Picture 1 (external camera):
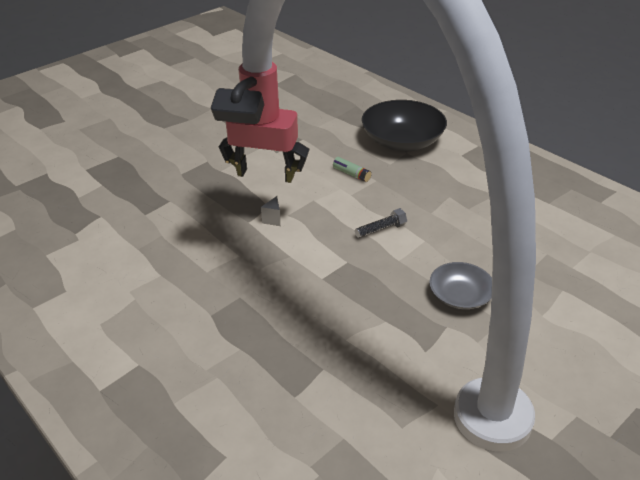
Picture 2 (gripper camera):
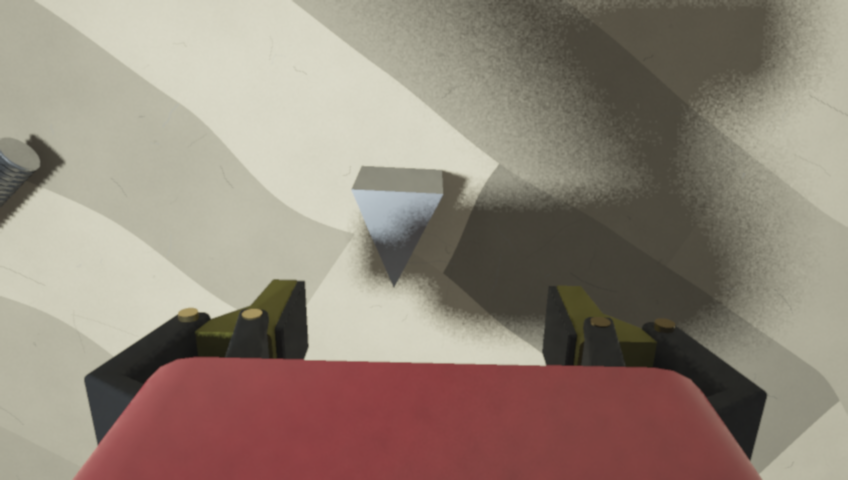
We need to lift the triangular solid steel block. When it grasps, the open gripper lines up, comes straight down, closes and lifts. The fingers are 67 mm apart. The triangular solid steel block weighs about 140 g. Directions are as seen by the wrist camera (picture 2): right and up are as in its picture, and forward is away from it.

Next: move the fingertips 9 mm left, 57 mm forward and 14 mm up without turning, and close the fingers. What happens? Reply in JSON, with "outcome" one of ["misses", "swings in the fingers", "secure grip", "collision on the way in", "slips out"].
{"outcome": "secure grip"}
